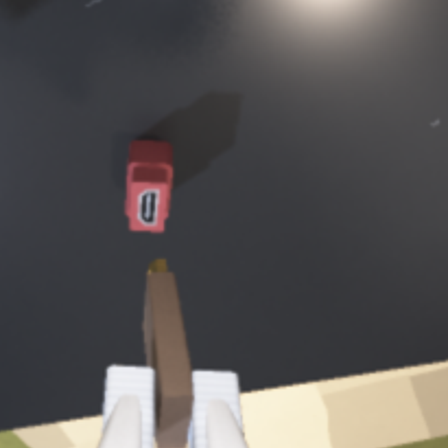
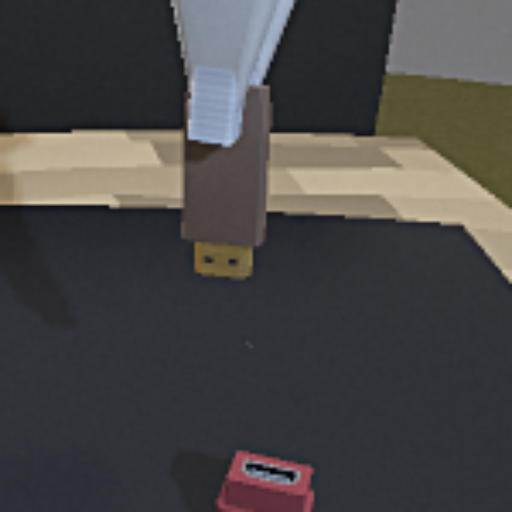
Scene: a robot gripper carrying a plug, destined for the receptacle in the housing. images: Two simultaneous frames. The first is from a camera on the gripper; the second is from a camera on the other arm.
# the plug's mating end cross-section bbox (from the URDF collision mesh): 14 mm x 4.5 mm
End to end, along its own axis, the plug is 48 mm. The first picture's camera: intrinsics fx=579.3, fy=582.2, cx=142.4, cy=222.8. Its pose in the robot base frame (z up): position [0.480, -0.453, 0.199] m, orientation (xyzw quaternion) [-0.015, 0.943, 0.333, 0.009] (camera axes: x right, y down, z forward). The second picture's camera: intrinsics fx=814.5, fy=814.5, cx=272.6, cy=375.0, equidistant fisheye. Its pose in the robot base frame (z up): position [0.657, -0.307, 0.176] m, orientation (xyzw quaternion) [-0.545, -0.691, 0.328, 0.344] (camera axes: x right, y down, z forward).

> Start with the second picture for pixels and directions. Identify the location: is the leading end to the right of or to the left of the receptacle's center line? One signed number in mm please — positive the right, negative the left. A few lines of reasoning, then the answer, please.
Leading end at x=222, y=274, receptacle at x=270, y=472
Gap along the axis ≈ 57.9 mm
Pushed straight in, it lands at x=205, y=453
Its miss has a component of 66.9 px to the left
Scale that way ≈ 3.49 px/mm
Offset = 66.9 / 3.49 = 19.2 mm
Final answer: -19.2

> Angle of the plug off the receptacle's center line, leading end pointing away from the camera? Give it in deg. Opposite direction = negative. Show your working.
If it were straight, the plug would be seen about 63° from end-on
It's seen about 70° from end-on
Its rear end leans 70 - 63 = 7° further from the camera, so its leading end points nearer to the camera
Final answer: -7

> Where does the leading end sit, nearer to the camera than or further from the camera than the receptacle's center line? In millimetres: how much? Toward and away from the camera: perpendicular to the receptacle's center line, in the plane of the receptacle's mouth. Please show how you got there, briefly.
The second picture: leading end at x=222, y=274, receptacle at x=270, y=472
The first picture: leading end at x=155, y=278, receptacle at x=148, y=207
Let g be the gap along the axis, d the offset away from the second picture's camera, and s the offset to the right in the second picture
s ≈ -19.2 mm
In the second picture it looks 47.0 mm out along the axis: 0.77 g + 0.64 d + 0.03 s = 47.0
In the first picture it looks 2.8 mm across the axis (right is positive): 0.99 d + 0.13 s = 2.8
Solving: g = 57.3 mm, d = 5.3 mm
Final answer: 5.3 mm further

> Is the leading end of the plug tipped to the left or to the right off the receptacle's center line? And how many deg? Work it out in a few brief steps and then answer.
Leading end at x=222, y=274
30 mm back along its center line: x=225, y=156
If it were straight, that would be at x=233, y=161
The difference has a component of 8.8 px to the left
At about 4.22 px/mm, that's 8.8 / 4.22 = 2.1 mm
Its rear end leans asin(2.1 / 30) = 4° that way, so its leading end points to the right
Final answer: 4° right

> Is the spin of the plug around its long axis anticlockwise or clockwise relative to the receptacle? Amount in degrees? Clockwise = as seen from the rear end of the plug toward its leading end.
0°
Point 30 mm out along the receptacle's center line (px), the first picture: x=146, y=262
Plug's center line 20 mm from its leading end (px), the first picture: x=162, y=330
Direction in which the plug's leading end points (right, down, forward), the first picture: [-0.07, -0.56, 0.82]
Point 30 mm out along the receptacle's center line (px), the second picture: x=283, y=386
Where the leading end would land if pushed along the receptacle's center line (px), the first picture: x=157, y=163
